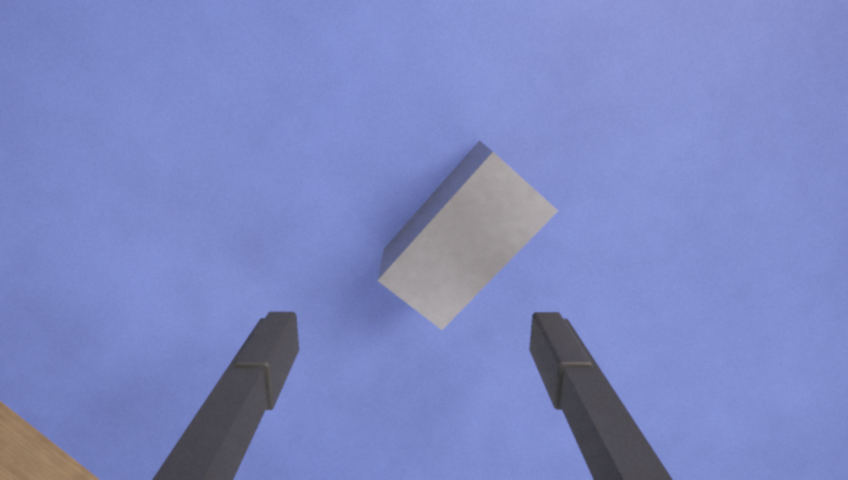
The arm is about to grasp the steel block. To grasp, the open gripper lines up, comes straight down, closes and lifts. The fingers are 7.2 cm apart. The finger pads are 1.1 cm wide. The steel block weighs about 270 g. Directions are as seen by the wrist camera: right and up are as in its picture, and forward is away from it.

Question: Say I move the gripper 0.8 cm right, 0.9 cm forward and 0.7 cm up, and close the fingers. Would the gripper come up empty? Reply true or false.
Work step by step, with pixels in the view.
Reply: Open fingertips: (331, 306) and (549, 306)
Their height above the table: 1.5 cm
Way in: clear.
The fingers overlap it by 1.4 cm from their tips.
They meet a corner or a slope.
That's too steep for friction to hold.
Answer: true
